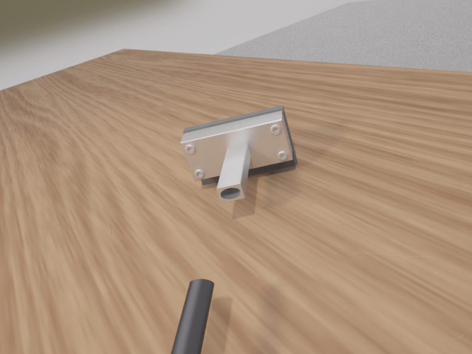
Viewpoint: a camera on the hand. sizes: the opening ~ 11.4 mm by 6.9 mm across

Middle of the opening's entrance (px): (230, 193)
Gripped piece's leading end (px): (202, 283)
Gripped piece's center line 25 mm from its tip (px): (189, 338)
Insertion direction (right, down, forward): [0.02, -0.40, 0.91]
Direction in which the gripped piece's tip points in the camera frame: [0.03, -0.44, 0.90]
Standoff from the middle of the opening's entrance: 66.2 mm
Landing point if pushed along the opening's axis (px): (222, 194)
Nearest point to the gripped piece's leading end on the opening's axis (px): (212, 281)
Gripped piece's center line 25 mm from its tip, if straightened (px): (189, 336)
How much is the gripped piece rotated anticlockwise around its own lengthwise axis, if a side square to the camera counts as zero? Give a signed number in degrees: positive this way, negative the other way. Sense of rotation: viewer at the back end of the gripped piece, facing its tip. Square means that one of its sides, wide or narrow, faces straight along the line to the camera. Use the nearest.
14
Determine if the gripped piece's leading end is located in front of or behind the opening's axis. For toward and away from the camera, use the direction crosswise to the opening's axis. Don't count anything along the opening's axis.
Behind
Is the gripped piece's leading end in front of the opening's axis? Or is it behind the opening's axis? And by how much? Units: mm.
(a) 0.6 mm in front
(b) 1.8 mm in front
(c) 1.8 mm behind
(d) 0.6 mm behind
c
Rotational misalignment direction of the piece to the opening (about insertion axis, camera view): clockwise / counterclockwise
clockwise
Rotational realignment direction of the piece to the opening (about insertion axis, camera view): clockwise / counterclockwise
counterclockwise
